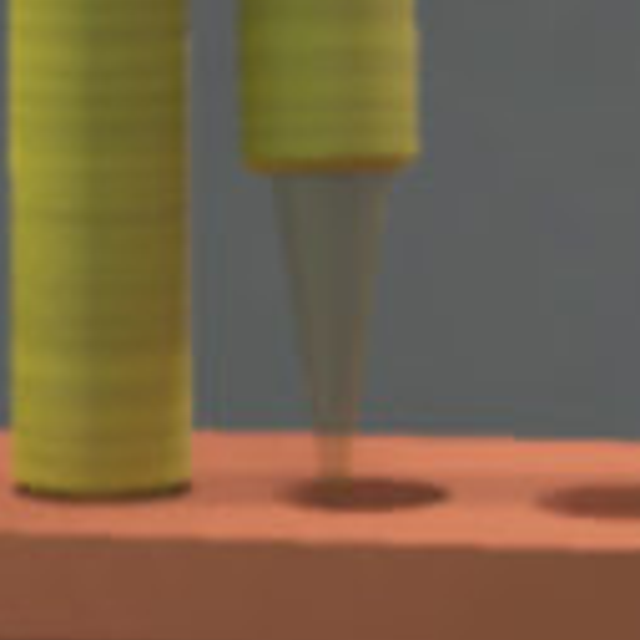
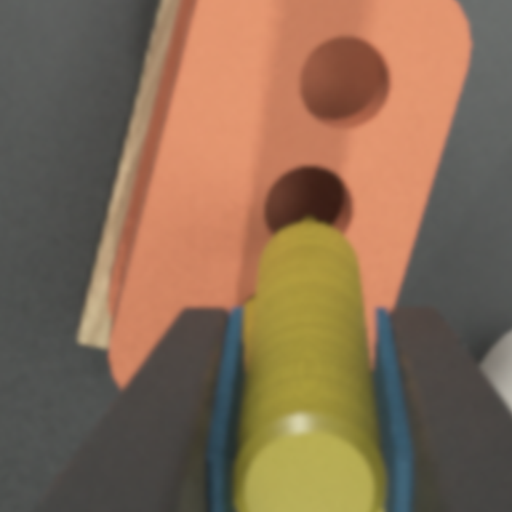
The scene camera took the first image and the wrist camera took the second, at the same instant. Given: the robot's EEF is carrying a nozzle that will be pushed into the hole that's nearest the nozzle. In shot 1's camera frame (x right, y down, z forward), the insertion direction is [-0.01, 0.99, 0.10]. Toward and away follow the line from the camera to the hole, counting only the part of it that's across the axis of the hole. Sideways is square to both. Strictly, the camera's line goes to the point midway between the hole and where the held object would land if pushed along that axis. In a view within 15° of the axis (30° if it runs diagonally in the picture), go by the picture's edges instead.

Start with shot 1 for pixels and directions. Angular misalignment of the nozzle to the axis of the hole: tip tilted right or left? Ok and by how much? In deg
Right, 1.2°
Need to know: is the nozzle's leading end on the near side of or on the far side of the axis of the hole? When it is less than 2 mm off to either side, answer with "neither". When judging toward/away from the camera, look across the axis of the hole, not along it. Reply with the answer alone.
neither
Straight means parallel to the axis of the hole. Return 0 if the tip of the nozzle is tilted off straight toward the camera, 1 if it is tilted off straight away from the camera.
0
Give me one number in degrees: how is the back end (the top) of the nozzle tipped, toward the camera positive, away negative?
-8.7°
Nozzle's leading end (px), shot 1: (335, 491)
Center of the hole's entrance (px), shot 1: (360, 495)
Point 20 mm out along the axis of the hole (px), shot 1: (360, 195)
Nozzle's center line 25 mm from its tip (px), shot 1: (327, 113)
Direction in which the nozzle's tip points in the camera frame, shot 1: [0.02, 1.00, -0.05]
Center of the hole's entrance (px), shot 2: (309, 209)
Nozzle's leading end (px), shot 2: (309, 222)
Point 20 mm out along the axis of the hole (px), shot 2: (334, 251)
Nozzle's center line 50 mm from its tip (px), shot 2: (309, 357)
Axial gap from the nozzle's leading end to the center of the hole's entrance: 0.3 mm
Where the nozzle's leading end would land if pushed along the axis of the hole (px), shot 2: (309, 222)
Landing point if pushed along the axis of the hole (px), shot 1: (335, 495)
